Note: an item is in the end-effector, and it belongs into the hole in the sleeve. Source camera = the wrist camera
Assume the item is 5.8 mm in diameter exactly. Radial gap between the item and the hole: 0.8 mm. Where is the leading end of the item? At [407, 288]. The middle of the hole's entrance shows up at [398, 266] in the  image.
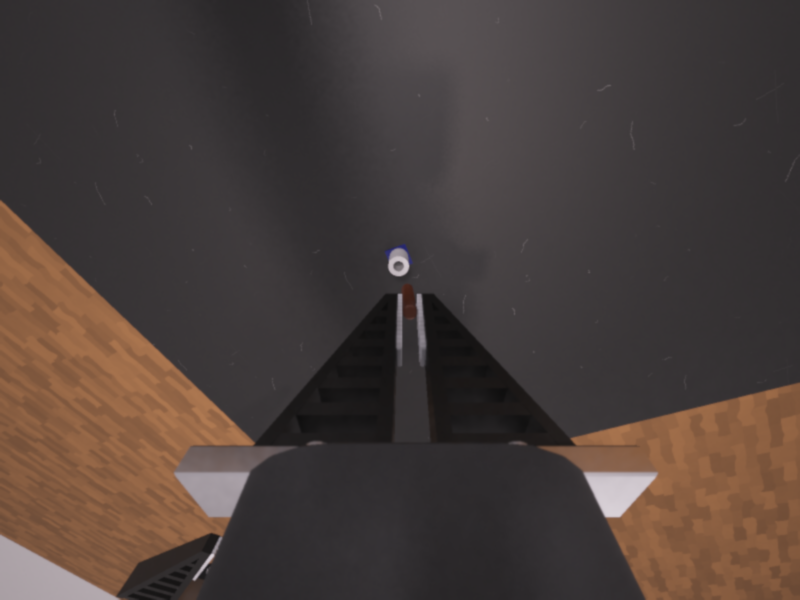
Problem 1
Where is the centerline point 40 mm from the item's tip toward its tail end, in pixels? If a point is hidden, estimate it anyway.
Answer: [409, 310]
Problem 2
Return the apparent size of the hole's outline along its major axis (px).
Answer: 11 px
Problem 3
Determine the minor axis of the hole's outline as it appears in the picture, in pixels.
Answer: 10 px
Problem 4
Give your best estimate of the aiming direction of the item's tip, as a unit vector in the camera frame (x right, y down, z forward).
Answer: [-0.01, -0.25, 0.97]
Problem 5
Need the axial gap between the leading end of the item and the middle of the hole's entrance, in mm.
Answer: 52.8 mm
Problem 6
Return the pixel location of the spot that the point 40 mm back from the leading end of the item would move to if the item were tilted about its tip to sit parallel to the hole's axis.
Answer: [408, 328]
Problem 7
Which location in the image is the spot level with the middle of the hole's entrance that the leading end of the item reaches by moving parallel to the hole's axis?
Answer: [406, 259]
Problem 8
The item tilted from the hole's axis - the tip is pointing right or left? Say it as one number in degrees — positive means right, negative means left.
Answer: 0
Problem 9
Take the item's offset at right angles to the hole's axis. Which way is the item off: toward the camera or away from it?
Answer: Toward the camera, 5.0 mm.
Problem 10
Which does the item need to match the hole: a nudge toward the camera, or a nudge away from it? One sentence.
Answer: It needs a nudge away from the camera.
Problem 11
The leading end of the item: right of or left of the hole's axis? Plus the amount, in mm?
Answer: right, 5.0 mm
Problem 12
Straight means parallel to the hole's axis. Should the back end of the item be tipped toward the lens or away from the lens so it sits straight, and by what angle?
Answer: Away from the lens, 10°
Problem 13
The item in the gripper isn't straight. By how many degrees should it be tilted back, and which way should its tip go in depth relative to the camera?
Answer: 10°, tip toward the camera
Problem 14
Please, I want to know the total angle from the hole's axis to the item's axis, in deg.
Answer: 10°
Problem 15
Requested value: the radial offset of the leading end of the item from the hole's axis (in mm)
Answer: 7.1 mm
